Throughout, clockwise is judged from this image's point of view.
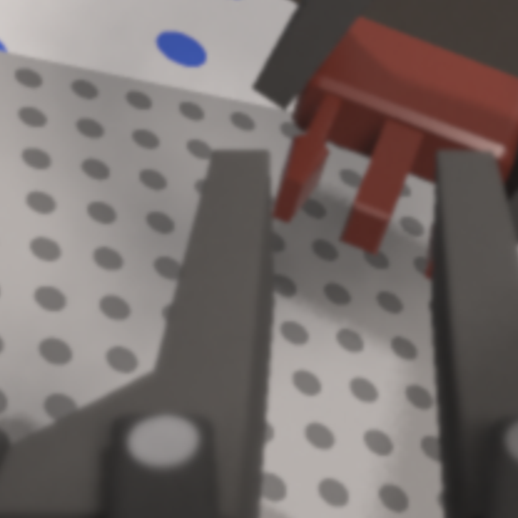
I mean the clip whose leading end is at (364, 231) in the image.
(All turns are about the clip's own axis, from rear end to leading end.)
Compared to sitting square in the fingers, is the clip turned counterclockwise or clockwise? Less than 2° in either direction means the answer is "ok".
Counterclockwise

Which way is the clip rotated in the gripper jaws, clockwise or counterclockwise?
Counterclockwise

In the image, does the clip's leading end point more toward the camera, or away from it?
Toward
